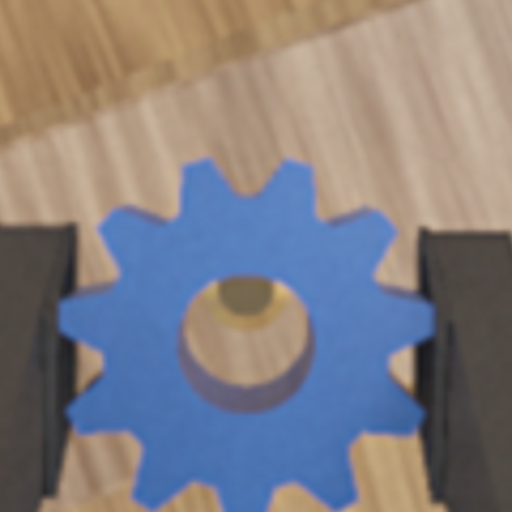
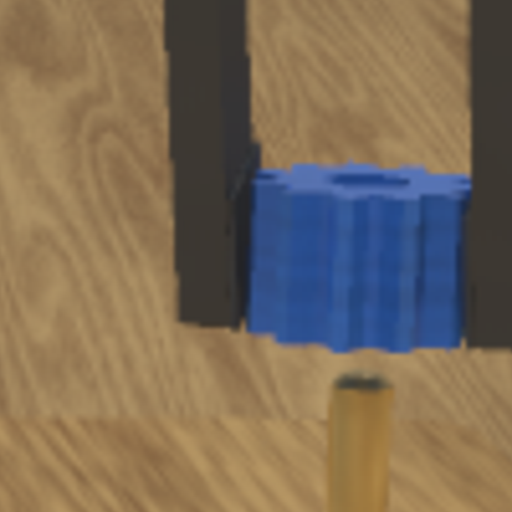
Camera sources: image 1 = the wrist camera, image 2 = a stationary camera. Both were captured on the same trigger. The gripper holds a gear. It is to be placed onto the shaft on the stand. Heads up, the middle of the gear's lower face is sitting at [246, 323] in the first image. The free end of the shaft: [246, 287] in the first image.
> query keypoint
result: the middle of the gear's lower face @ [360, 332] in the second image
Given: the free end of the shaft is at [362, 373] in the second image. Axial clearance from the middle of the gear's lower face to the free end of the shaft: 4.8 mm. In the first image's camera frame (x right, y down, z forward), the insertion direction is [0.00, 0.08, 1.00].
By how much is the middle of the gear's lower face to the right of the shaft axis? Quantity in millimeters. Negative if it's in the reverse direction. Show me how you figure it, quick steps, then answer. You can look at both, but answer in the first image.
Leading end at [246, 323], shaft at [246, 287]
Gap along the axis ≈ 4.8 mm
Pushed straight on, it lands at [246, 317]
Its miss has a component of 0.5 px right
Scale that way ≈ 13.37 px/mm
Offset = 0.5 / 13.37 = 0.0 mm
Final answer: 0.0

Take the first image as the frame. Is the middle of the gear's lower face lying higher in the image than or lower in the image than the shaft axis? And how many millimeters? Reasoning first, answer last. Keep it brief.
Leading end at [246, 323], shaft at [246, 287]
Gap along the axis ≈ 4.8 mm
Pushed straight on, it lands at [246, 317]
Its miss has a component of 30.1 px toward the bottom of the picture
Scale that way ≈ 13.49 px/mm
Offset = 30.1 / 13.49 = 2.2 mm
Final answer: lower, 2.2 mm
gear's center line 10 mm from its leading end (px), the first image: [246, 335]
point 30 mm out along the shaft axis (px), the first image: [245, 321]
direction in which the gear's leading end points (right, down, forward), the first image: [0.00, 0.08, 1.00]
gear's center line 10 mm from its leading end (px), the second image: [365, 237]
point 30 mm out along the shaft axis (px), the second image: [375, 89]
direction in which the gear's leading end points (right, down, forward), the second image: [-0.03, 0.98, 0.22]
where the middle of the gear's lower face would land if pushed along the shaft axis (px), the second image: [358, 377]

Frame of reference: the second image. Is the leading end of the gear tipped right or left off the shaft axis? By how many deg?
0 degrees
